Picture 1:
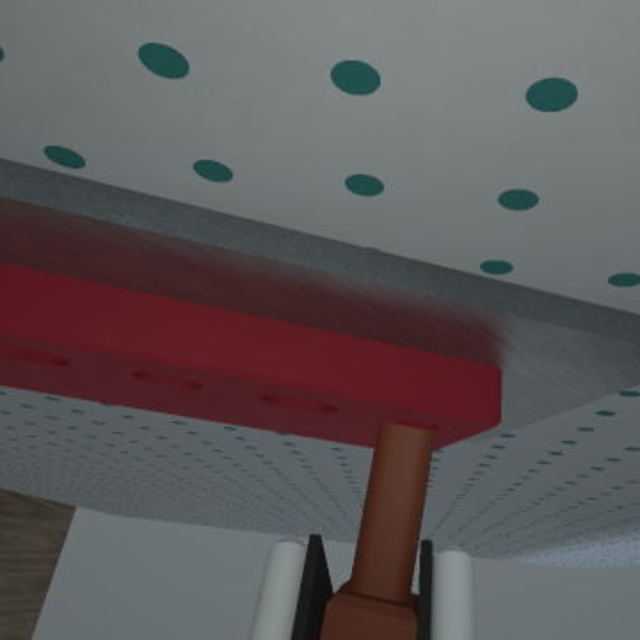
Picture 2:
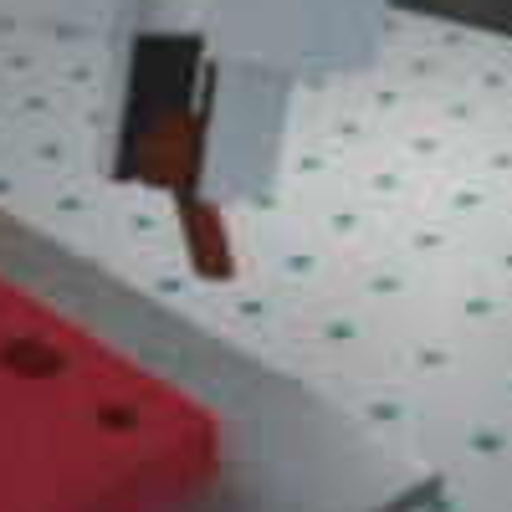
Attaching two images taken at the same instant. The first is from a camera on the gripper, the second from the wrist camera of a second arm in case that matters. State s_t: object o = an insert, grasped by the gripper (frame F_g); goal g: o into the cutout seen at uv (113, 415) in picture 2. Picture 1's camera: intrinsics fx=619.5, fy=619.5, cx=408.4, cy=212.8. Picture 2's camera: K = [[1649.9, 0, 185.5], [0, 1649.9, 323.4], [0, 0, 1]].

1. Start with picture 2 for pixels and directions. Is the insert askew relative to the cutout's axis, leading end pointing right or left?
right
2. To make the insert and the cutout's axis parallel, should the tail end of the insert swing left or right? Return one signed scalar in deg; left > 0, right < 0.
-9
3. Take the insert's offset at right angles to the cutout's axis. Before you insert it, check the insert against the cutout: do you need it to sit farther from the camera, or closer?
Closer
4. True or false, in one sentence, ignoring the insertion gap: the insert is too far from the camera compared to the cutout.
True, it is too far from the camera.
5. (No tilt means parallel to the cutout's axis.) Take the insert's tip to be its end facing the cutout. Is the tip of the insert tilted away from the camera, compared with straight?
Yes
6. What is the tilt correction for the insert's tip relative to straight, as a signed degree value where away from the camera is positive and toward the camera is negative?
-6°
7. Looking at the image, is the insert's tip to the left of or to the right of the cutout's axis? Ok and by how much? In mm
right, 19 mm
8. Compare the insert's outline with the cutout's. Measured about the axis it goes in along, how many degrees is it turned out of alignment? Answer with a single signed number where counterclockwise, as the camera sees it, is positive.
+21 degrees
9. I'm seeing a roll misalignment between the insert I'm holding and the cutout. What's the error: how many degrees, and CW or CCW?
21° CCW
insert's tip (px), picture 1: (407, 427)
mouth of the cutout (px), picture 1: (417, 425)
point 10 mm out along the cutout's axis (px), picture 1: (412, 480)
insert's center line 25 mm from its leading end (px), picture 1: (372, 633)
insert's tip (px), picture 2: (214, 272)
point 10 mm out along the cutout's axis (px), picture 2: (108, 364)
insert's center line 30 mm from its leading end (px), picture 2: (176, 129)
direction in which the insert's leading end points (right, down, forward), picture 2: [0.22, 0.76, 0.61]
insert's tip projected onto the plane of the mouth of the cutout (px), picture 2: (217, 309)
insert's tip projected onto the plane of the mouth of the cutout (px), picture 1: (412, 372)
